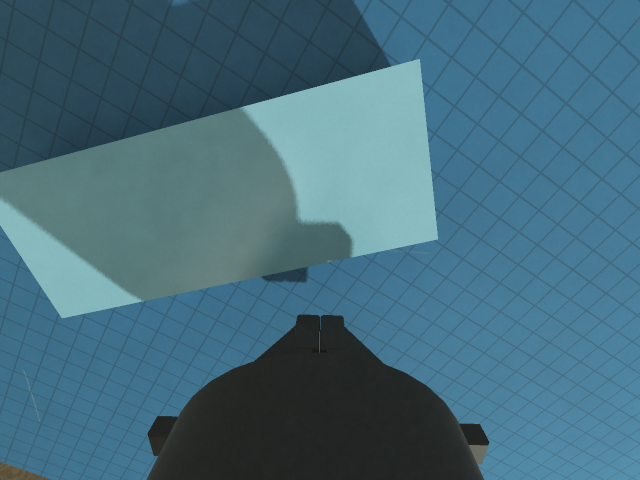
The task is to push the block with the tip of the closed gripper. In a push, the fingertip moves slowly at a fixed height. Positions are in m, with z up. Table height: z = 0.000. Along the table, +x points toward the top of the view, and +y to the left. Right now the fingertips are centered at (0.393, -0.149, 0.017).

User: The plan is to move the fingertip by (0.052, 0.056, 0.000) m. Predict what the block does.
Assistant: It slides, and turns clockwise by about 20° (seen from above).
